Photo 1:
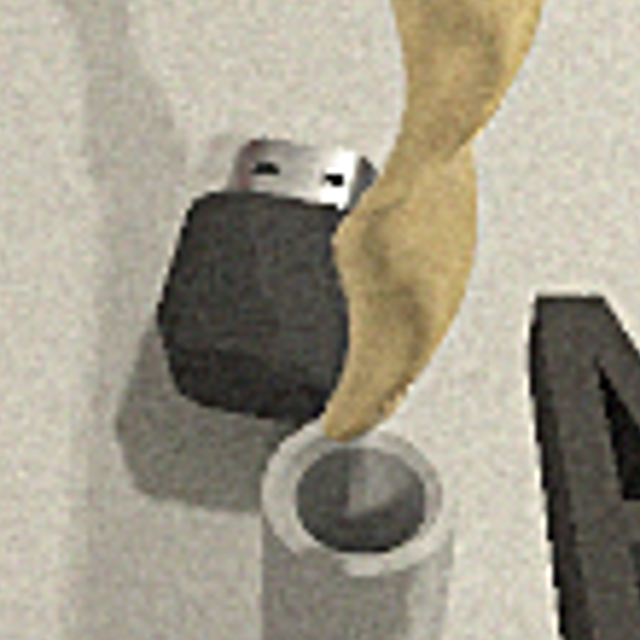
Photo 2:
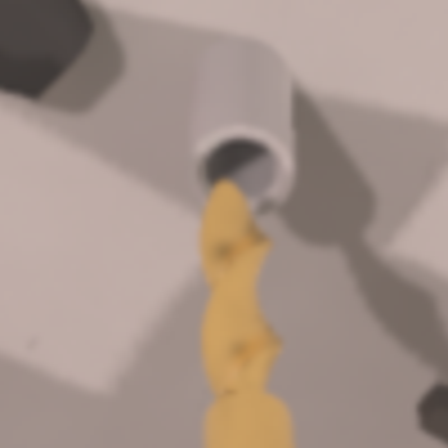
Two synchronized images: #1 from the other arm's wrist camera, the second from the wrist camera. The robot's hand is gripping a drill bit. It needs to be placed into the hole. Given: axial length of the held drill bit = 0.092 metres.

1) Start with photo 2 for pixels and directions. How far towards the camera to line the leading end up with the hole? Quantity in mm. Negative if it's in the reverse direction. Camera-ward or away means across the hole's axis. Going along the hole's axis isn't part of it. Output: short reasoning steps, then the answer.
Photo 2: leading end at (234, 211), hole at (240, 173)
Photo 1: leading end at (367, 399), hole at (361, 492)
Let g be the gap along the axis, d the offset away from photo 2's camera, and s the offset to the right in photo 2
s ≈ -0.9 mm
In photo 2 it looks 5.1 mm out along the axis: 0.53 g + 0.85 d = 5.1
In photo 1 it looks 6.9 mm out along the axis: 0.58 g - 0.47 d - 0.66 s = 6.9
Solving: g = 10.5 mm, d = -0.5 mm
=> -0.5

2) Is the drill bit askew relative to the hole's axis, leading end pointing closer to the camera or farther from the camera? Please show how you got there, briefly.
If it were straight, the drill bit would be seen about 33° from end-on
It's seen about 27° from end-on
Its rear end leans 33 - 27 = 6° closer to the camera, so its leading end points farther from the camera
=> Farther

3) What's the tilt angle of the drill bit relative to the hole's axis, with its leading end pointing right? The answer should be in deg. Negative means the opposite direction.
-2
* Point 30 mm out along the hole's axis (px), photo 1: (380, 235)
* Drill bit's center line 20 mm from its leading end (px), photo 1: (411, 216)
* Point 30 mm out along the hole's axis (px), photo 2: (240, 299)
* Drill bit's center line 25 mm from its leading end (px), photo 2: (240, 304)
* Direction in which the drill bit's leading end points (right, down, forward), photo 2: [-0.07, -0.64, 0.77]
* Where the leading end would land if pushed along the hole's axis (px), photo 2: (234, 170)
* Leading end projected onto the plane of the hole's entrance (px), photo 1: (361, 481)

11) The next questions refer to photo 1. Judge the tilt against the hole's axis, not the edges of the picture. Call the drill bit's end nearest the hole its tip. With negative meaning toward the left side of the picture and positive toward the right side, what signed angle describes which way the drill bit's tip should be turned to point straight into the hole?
+6°

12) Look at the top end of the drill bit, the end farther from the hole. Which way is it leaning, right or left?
Right

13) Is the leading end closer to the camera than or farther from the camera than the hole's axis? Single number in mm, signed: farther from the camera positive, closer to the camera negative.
1.0

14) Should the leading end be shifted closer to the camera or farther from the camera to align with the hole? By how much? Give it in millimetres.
1.0 mm closer
